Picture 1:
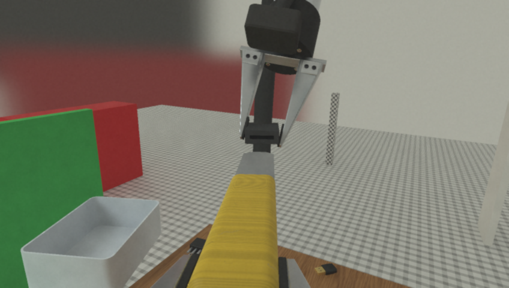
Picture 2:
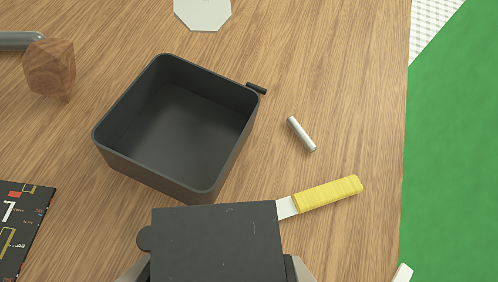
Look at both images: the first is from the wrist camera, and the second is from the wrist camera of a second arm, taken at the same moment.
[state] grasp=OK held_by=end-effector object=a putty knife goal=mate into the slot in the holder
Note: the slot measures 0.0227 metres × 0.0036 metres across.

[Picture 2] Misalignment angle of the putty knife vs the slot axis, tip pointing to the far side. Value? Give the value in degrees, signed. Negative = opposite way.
0

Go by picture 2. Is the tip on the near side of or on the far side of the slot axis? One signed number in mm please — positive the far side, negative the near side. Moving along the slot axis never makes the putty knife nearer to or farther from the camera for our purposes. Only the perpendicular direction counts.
-0.1

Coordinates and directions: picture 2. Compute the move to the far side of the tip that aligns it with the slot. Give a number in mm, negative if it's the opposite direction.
0.1

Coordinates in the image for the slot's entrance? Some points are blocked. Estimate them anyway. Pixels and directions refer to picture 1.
(261, 137)

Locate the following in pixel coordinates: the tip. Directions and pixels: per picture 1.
(259, 152)

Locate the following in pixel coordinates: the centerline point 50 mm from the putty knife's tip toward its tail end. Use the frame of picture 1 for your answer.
(255, 172)

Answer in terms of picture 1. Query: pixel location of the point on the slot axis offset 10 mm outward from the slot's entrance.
(261, 139)

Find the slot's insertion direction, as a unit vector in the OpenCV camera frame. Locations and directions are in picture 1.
[0.06, -0.20, 0.98]

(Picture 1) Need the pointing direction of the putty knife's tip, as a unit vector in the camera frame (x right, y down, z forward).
[0.05, -0.20, 0.98]

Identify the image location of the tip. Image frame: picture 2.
(204, 31)

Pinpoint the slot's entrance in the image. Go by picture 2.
(214, 208)

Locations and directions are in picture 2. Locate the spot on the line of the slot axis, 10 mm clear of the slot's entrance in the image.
(212, 174)

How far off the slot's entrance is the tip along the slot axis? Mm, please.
64.1 mm

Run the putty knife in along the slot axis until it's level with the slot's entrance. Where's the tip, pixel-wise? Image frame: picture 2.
(214, 208)

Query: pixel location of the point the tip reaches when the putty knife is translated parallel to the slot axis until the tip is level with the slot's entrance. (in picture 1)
(261, 137)

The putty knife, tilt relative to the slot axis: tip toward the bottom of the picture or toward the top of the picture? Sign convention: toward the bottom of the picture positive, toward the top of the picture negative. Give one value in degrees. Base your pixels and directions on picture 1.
0
